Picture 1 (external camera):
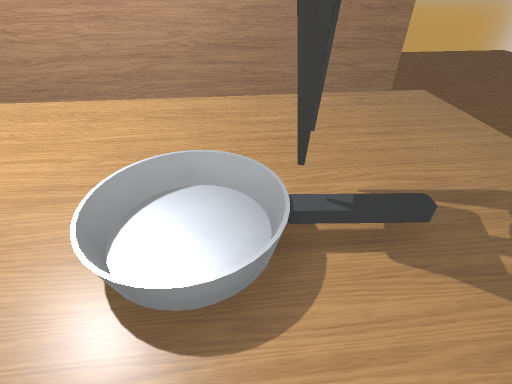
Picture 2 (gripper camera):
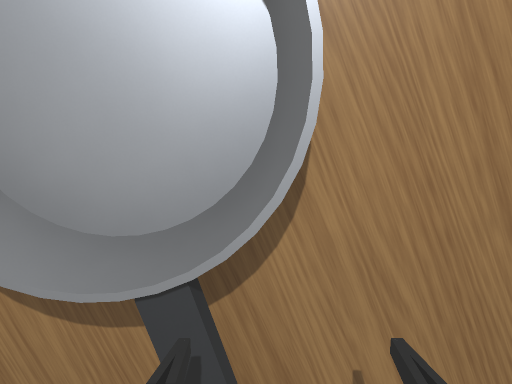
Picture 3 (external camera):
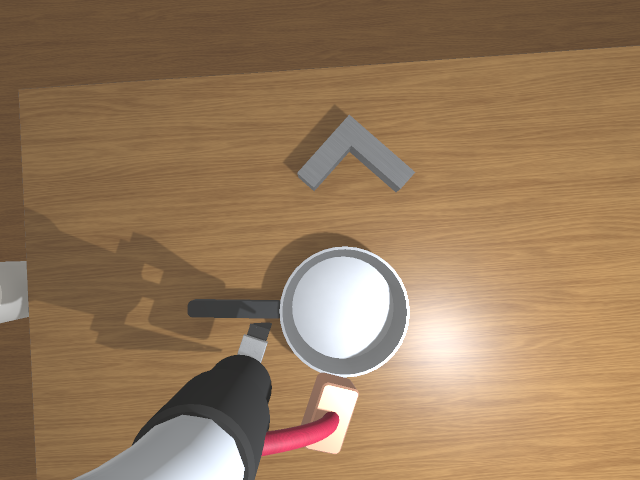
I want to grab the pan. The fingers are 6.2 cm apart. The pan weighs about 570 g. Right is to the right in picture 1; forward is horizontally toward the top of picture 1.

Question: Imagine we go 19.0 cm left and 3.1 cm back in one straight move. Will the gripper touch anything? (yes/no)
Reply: no
